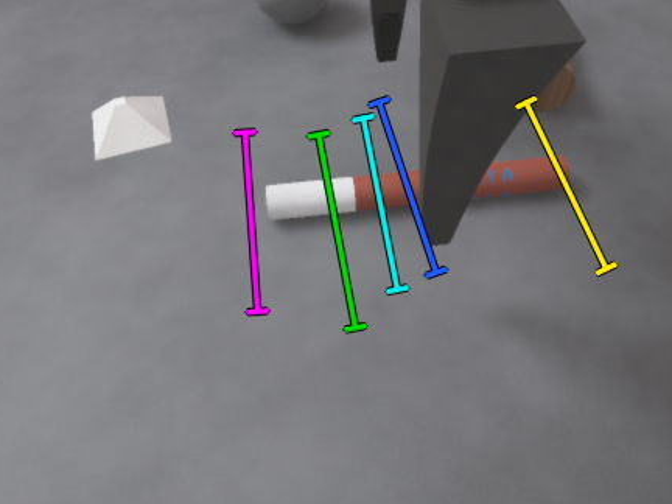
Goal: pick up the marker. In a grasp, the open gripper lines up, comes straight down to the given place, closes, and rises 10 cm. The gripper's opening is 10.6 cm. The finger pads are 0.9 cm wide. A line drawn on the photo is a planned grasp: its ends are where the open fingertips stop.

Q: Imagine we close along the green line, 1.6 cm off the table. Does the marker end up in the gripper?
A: No
